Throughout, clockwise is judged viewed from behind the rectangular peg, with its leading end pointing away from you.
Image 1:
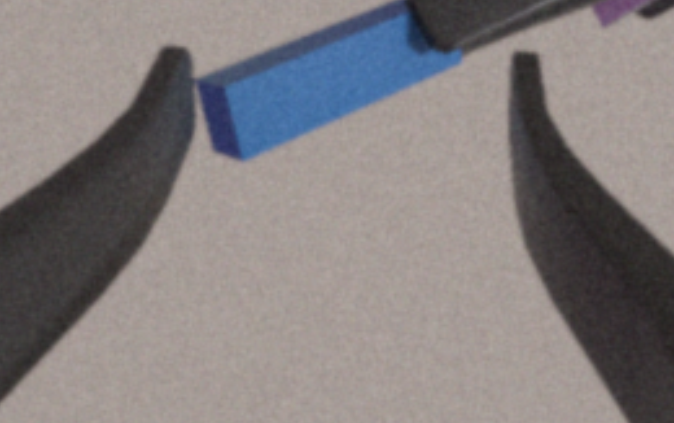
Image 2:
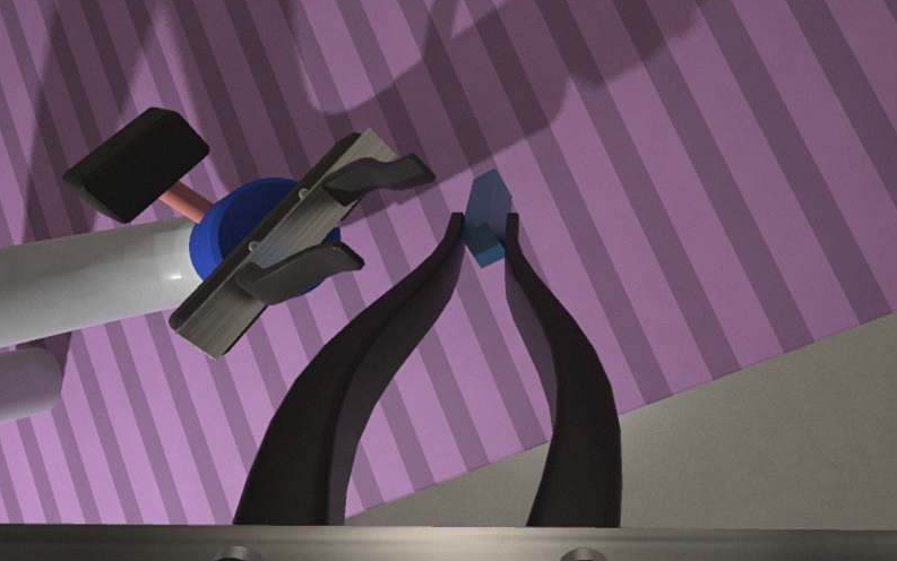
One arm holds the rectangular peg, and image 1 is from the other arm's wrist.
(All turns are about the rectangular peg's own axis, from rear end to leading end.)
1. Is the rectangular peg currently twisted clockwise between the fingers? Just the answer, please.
no
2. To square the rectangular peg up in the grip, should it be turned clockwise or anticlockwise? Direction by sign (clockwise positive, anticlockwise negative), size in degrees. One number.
29
